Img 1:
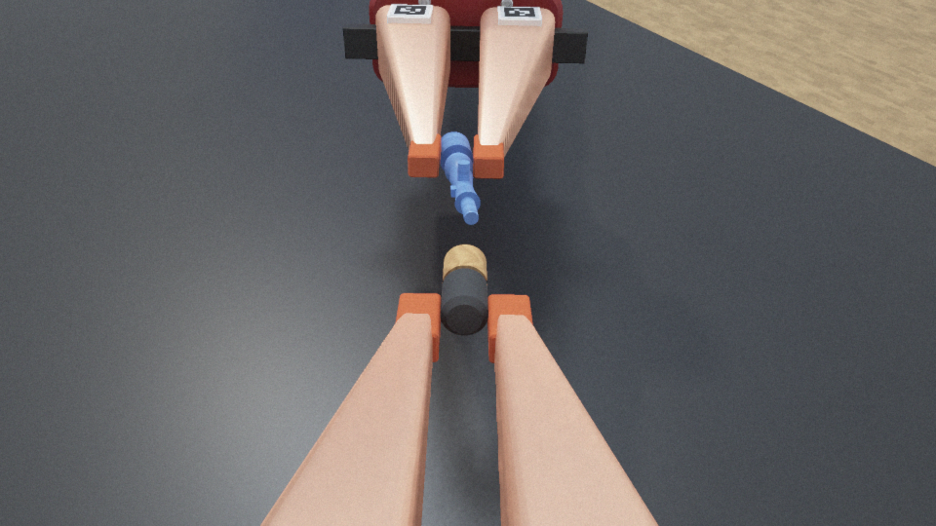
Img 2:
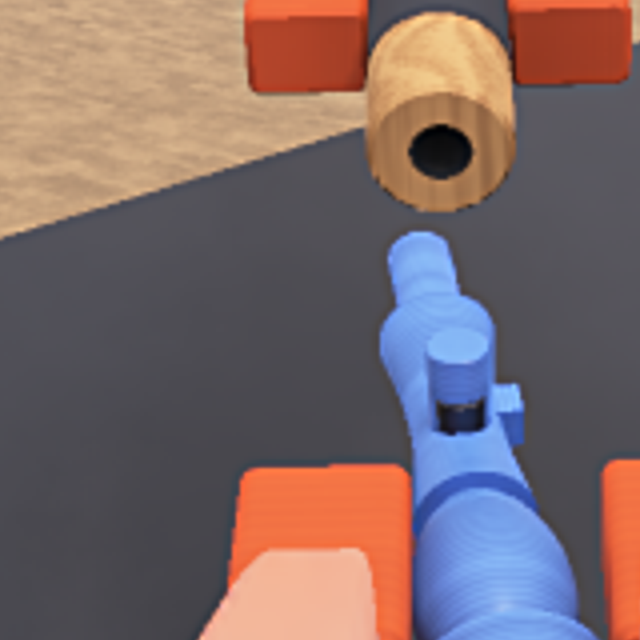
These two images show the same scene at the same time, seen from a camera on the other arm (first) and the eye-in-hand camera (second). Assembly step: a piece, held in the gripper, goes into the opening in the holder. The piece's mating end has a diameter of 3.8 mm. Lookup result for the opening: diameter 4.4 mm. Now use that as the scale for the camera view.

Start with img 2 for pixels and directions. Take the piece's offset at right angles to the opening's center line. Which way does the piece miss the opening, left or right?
left

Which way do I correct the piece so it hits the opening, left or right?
right

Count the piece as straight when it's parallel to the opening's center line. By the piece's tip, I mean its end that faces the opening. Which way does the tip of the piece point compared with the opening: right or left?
Left

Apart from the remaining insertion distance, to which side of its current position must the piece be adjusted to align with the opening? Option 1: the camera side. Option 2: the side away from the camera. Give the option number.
2

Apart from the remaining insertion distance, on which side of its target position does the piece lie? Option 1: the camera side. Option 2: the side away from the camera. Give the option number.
1

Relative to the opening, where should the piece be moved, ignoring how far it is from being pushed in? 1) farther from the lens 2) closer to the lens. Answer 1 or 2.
1
